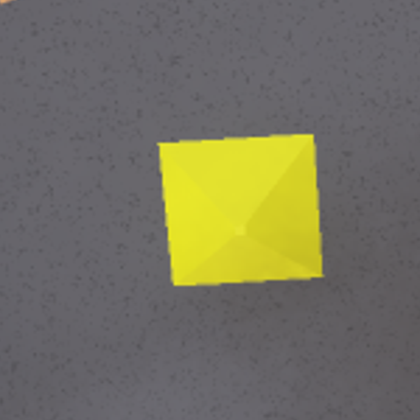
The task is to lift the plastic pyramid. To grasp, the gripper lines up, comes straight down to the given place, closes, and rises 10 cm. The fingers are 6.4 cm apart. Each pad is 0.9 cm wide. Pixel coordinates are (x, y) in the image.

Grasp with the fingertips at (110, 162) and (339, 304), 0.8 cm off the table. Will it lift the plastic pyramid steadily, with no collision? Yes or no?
No
